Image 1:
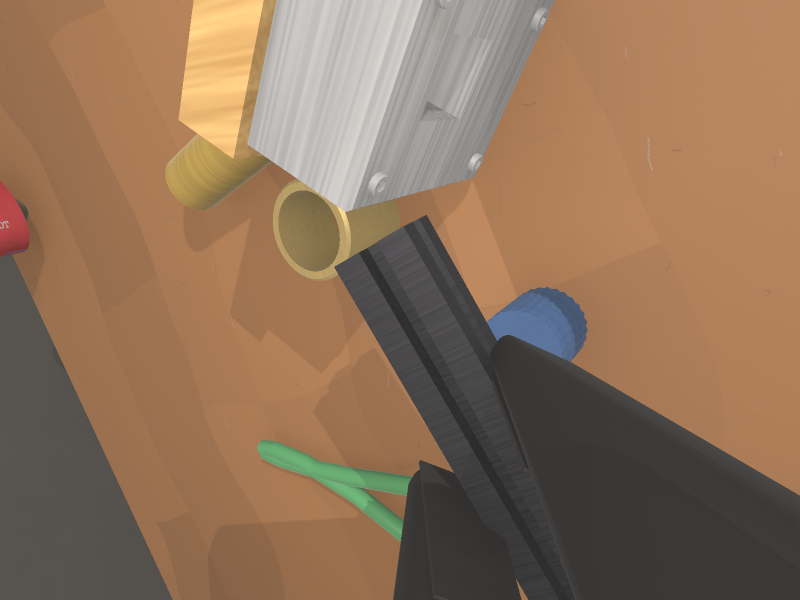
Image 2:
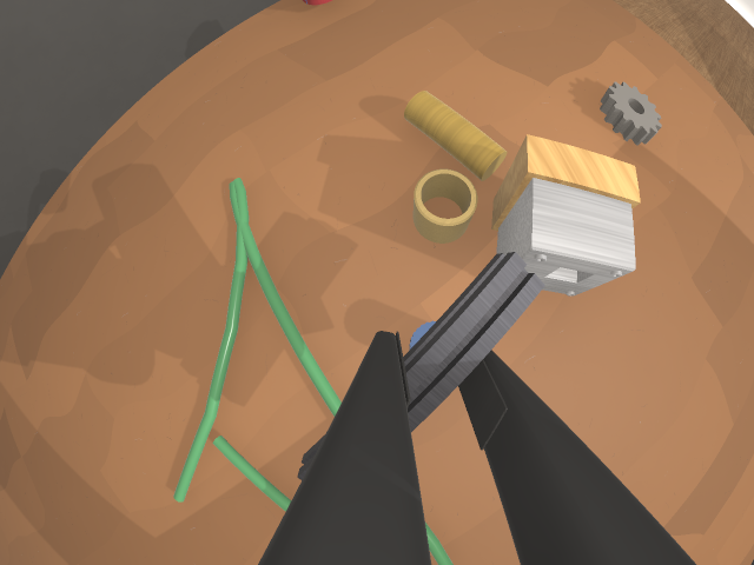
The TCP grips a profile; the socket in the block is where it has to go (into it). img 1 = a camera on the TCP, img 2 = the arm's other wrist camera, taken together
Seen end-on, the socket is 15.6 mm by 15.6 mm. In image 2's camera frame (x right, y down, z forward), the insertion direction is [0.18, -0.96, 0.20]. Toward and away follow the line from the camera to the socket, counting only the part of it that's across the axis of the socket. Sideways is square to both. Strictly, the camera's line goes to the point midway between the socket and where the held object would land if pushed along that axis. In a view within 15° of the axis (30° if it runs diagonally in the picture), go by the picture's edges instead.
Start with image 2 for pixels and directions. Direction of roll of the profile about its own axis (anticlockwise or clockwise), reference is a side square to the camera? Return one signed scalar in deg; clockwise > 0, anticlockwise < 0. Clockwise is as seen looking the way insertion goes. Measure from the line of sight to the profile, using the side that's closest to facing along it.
21

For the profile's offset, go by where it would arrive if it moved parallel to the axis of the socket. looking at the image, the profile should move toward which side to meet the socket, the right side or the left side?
the right side

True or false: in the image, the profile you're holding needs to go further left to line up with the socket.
False

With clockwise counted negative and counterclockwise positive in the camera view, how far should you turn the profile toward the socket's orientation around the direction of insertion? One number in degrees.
+14°

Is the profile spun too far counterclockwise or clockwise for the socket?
Clockwise

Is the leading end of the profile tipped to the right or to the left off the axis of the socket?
right

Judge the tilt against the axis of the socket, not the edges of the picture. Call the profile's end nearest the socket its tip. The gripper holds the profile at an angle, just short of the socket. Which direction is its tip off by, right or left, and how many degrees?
Right, 33 degrees

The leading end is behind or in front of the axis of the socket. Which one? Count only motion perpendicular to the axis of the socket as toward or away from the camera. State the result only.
in front

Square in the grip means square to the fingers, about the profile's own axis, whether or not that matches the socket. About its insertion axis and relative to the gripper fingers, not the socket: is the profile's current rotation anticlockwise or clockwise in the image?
anticlockwise

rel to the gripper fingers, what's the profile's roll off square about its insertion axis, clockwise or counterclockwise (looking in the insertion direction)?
counterclockwise
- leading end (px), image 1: (382, 239)
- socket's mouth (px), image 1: (456, 80)
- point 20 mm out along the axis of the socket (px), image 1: (548, 129)
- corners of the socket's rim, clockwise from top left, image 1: (452, 33), (491, 40), (459, 119), (419, 122)
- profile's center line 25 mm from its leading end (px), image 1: (448, 356)
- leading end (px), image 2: (520, 268)
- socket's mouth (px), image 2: (569, 275)
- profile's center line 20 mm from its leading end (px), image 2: (481, 314)
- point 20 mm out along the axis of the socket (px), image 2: (566, 325)
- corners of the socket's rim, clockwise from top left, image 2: (544, 276), (560, 267), (594, 274), (576, 282)
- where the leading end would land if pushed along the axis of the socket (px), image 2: (521, 250)
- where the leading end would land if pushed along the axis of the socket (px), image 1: (356, 222)
